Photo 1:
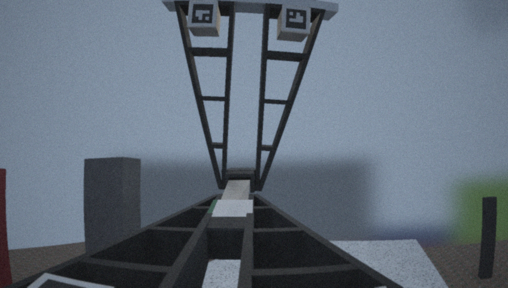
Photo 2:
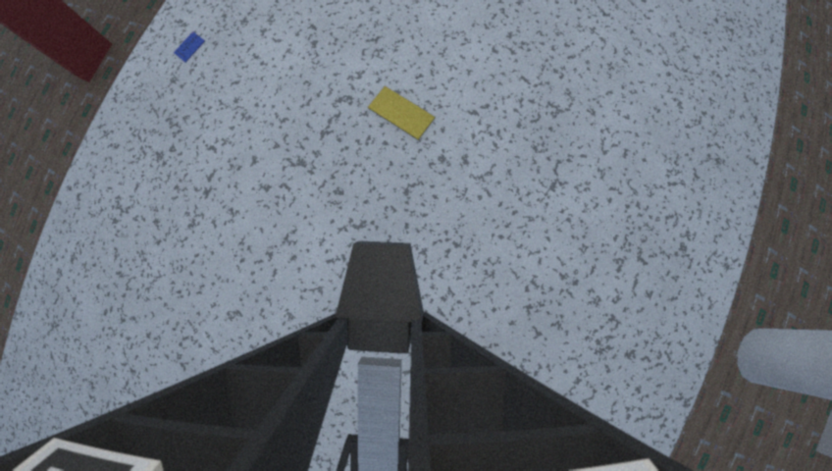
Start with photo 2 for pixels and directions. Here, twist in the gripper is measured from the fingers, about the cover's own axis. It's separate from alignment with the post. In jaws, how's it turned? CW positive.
+4°

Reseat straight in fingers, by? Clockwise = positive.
-4°
